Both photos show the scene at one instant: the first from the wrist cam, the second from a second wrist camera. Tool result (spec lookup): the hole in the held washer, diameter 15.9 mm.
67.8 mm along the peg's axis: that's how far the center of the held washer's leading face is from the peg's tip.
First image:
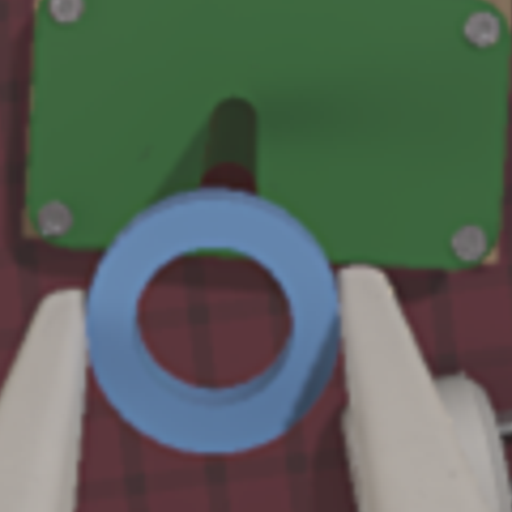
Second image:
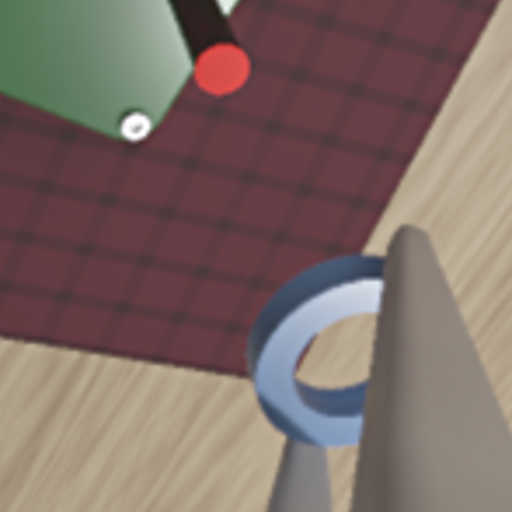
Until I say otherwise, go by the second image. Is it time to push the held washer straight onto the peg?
Yes. It's lined up and straight, so slide it straight on.
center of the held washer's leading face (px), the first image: [214, 312]
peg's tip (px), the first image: [228, 191]
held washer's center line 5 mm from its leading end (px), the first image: [213, 325]
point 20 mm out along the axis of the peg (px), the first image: [225, 223]
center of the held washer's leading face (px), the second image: [345, 337]
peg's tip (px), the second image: [221, 69]
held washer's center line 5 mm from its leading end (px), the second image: [356, 363]
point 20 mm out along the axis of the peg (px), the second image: [248, 133]
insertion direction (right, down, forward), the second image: [-0.30, -0.44, 0.85]
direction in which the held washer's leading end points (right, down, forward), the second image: [-0.29, -0.45, 0.85]
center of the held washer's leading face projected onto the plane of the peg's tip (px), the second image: [230, 71]
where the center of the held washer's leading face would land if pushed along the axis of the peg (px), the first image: [226, 180]
